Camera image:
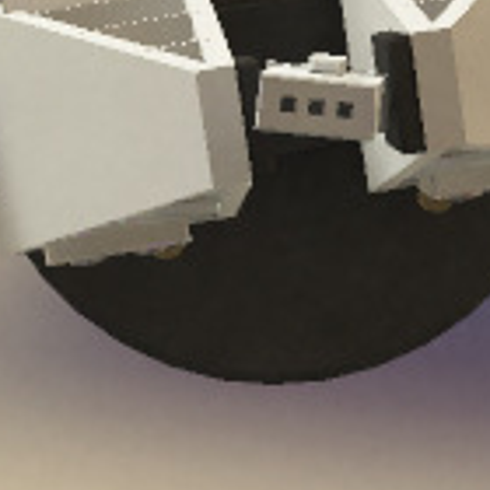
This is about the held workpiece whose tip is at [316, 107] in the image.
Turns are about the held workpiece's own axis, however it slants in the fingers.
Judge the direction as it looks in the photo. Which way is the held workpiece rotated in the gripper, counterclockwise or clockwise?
clockwise
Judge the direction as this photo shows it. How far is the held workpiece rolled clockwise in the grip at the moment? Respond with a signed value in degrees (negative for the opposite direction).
+15
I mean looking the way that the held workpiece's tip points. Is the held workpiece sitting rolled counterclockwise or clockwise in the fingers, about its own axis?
counterclockwise
